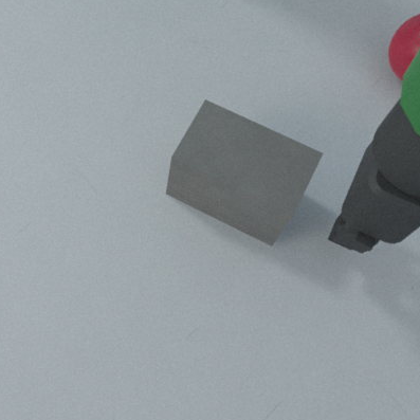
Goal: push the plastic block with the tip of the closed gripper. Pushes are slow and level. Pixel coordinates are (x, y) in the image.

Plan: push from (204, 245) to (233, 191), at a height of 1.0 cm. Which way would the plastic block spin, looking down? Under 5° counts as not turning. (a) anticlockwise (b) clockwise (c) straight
c

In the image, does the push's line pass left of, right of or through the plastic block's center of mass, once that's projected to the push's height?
Through it

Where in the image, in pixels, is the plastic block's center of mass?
(239, 174)

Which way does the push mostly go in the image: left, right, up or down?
up
